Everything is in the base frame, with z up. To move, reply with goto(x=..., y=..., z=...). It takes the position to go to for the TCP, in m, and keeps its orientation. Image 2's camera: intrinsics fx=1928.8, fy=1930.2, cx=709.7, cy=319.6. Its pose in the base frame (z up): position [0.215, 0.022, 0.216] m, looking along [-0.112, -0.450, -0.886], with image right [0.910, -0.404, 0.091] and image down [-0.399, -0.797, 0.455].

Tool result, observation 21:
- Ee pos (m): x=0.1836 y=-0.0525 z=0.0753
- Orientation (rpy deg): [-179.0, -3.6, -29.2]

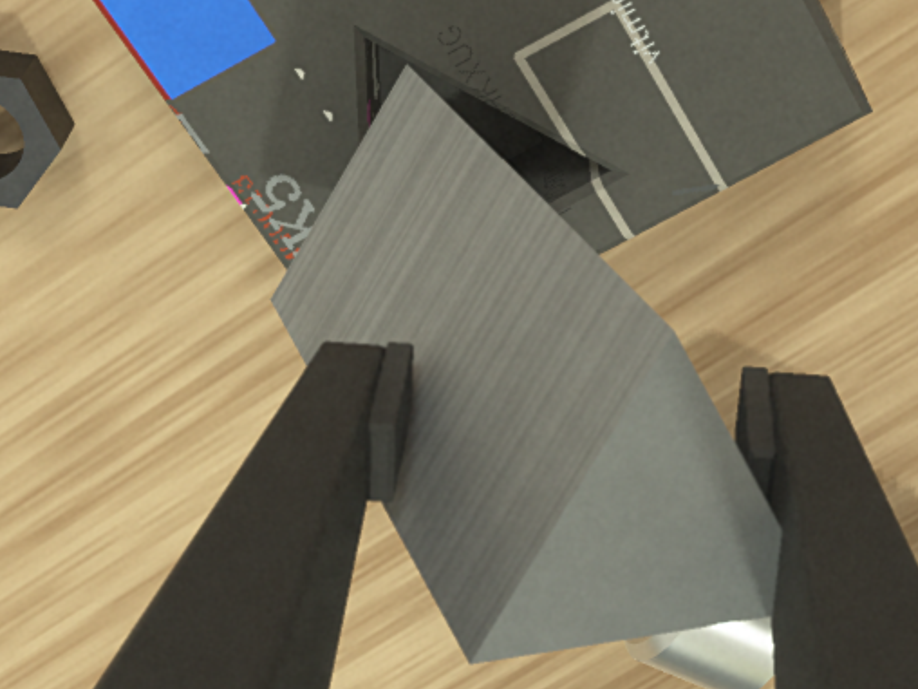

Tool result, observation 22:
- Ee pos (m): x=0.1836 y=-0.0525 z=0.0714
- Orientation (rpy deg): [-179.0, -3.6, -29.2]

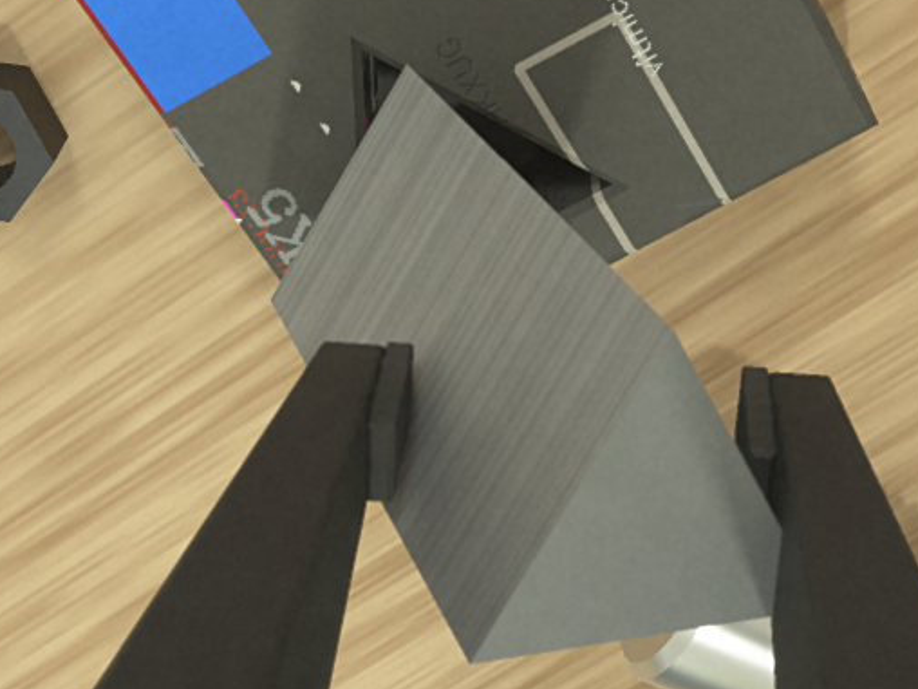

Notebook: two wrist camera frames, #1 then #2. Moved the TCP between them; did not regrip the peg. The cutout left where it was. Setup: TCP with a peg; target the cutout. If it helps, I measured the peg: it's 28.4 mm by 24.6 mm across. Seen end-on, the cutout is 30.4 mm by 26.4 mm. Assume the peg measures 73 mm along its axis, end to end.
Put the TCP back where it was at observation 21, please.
goto(x=0.1836, y=-0.0525, z=0.0753)
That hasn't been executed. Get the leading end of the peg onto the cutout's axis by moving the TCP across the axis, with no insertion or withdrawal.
goto(x=0.1881, y=-0.0537, z=0.0714)
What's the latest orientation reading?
[-179.0, -3.6, -29.2]
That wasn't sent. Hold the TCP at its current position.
goto(x=0.1836, y=-0.0525, z=0.0714)
